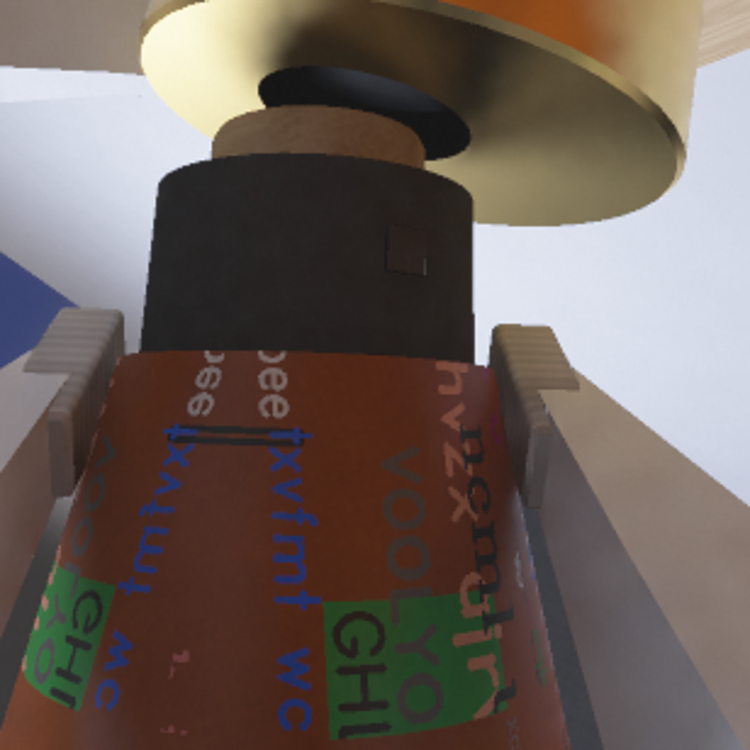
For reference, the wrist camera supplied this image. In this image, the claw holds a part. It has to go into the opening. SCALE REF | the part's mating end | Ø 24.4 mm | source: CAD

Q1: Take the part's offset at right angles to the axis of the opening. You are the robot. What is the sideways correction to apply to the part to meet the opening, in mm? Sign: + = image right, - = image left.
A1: +4 mm
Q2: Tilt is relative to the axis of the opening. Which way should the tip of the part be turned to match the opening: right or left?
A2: Right
